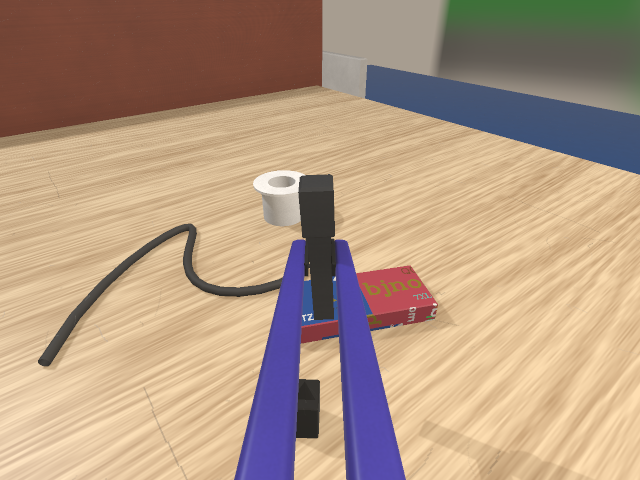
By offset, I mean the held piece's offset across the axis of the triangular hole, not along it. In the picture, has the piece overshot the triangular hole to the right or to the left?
It has overshot to the right.
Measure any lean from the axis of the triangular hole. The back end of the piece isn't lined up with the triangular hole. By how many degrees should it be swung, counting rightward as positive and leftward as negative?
+3°
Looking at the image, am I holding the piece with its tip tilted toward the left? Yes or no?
No
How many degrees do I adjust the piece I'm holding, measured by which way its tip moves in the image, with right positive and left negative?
-3°
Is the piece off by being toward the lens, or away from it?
Away from the lens, 16 mm.
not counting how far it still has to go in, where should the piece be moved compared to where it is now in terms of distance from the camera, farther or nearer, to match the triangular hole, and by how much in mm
nearer, 16 mm
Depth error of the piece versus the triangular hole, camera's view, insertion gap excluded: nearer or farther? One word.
farther
